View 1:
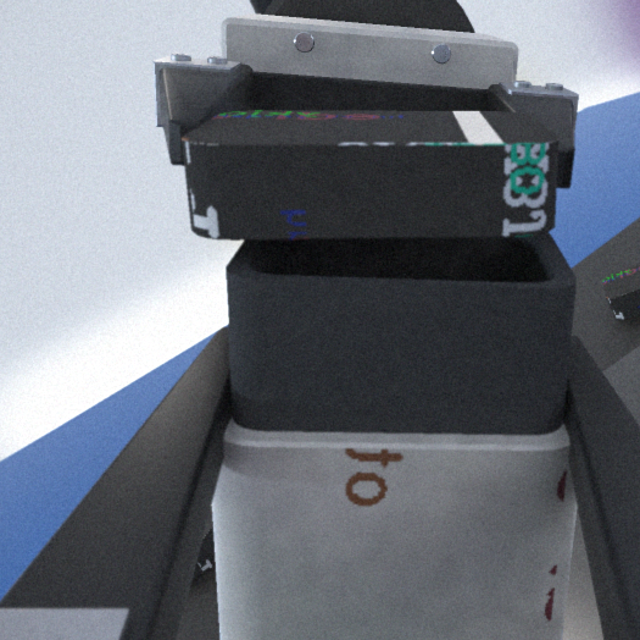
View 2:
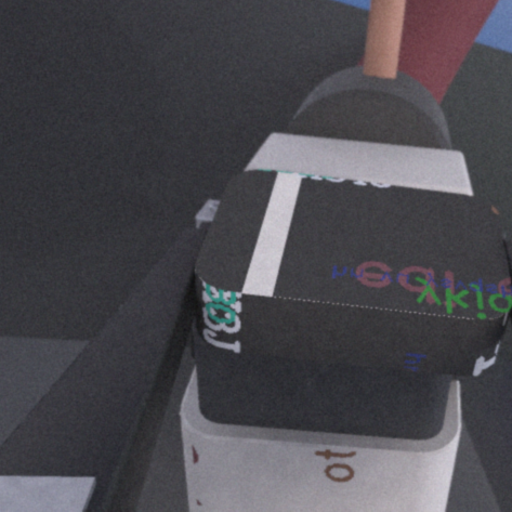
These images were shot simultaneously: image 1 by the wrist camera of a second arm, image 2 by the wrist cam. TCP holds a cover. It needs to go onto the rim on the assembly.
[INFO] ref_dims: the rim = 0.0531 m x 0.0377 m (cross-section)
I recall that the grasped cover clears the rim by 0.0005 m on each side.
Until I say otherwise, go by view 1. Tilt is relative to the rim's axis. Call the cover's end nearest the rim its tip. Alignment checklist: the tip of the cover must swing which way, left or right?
left
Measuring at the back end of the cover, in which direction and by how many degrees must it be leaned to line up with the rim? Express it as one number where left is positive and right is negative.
-3°
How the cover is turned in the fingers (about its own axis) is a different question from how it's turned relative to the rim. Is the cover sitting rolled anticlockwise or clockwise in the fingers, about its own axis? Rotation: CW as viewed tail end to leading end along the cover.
clockwise
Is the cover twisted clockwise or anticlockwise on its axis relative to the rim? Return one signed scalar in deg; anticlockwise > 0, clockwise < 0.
1
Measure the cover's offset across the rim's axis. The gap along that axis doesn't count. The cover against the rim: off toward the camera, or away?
away
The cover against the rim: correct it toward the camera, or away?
toward the camera
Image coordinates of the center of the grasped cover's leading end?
[378, 208]
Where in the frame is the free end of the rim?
[405, 248]
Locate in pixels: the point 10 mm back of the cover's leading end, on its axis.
[376, 149]
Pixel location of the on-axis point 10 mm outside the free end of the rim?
[406, 189]
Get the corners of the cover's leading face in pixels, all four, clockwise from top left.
[231, 185], [524, 183], [563, 237], [181, 241]
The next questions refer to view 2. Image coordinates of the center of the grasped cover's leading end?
[354, 292]
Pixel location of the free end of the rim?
[334, 285]
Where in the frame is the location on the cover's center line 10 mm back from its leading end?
[359, 253]
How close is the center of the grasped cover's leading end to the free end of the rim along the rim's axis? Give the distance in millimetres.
5 mm
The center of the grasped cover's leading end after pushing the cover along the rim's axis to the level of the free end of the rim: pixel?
[353, 311]
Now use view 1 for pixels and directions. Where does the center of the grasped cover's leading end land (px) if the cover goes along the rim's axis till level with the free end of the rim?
[378, 235]
